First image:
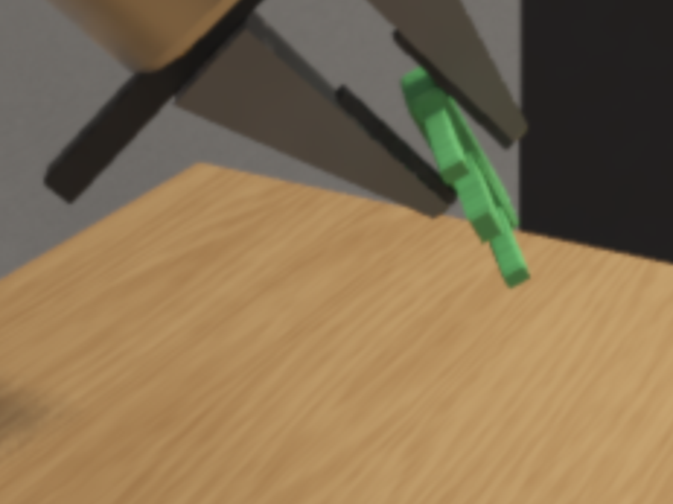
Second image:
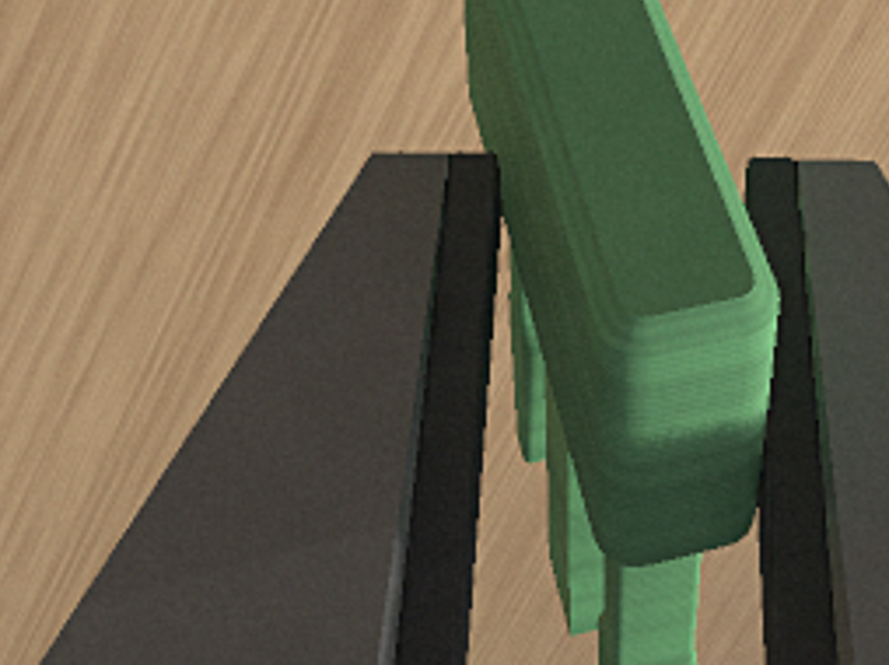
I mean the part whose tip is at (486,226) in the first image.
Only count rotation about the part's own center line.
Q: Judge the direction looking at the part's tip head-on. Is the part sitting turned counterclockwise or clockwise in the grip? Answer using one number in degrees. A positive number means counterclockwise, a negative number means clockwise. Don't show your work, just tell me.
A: -16
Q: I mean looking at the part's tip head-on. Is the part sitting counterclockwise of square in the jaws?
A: no
